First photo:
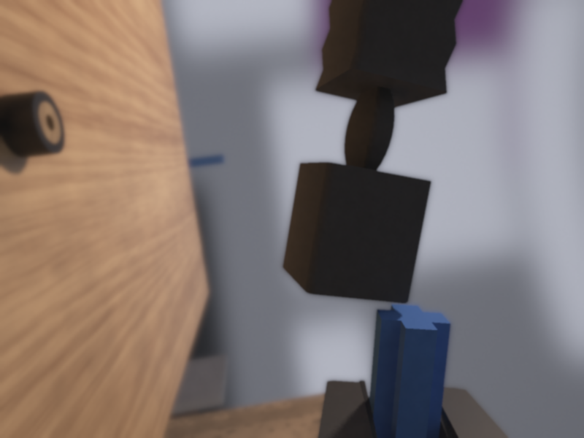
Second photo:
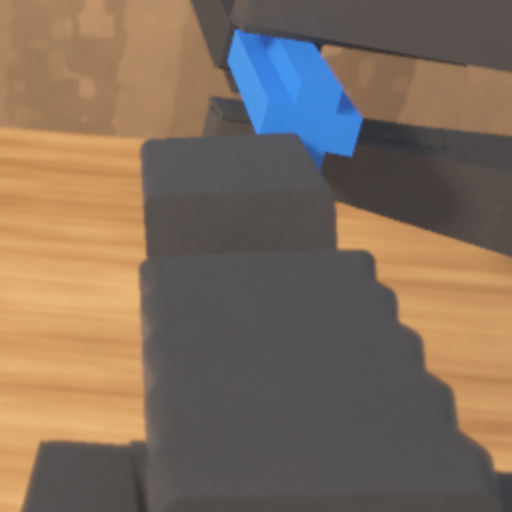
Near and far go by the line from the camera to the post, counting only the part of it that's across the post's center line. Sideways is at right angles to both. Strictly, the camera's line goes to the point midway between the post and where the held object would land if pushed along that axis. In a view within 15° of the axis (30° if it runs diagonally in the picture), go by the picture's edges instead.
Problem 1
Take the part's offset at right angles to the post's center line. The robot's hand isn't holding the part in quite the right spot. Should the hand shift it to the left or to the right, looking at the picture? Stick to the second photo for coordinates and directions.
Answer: It should shift it to the right.
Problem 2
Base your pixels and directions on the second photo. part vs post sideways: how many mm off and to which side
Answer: 14.1 mm, left
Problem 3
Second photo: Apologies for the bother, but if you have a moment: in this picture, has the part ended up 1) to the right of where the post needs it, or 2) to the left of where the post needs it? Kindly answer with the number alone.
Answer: 2
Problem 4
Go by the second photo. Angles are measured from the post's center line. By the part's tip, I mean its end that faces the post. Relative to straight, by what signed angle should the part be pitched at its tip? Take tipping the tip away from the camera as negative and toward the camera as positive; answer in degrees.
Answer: +7°
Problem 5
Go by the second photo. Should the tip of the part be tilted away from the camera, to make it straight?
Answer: No
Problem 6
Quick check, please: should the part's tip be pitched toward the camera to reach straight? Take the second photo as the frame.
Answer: Yes
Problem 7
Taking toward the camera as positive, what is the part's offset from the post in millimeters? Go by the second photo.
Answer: -5.8 mm
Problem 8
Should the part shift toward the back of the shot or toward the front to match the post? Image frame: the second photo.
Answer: Toward the front
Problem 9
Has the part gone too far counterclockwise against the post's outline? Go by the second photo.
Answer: Yes
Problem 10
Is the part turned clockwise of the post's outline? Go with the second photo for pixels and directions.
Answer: No.
